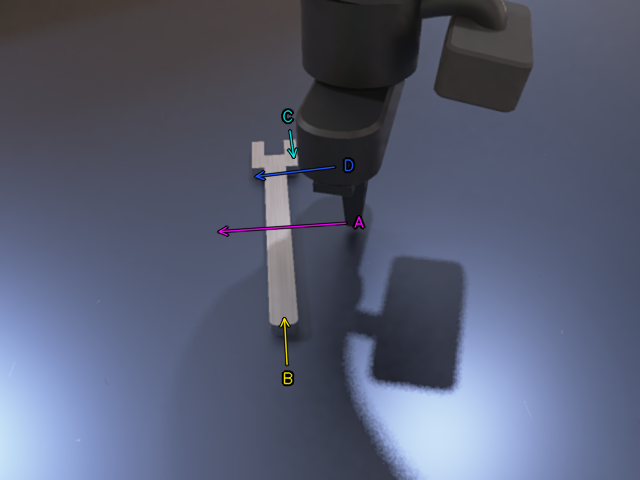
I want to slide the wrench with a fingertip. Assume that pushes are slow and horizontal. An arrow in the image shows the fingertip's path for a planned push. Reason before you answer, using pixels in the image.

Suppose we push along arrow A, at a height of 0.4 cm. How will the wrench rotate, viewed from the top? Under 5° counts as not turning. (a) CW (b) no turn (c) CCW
Center of mass: (277, 213)
Path: (345, 223) to (219, 231)
Looking along the push, its line passes 1.4 cm left of the center of mass.
Pushing on the left turns it clockwise.
Answer: a
